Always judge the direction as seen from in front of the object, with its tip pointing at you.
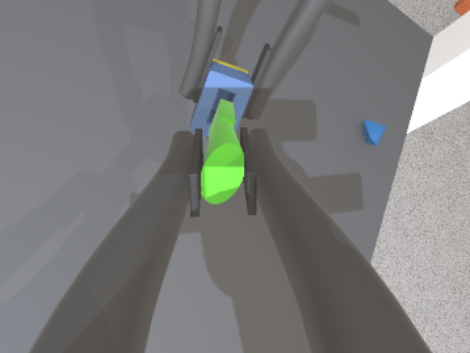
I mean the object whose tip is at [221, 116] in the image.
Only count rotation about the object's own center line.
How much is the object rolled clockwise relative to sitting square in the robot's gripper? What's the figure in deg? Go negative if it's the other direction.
-21

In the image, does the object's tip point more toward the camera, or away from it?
away
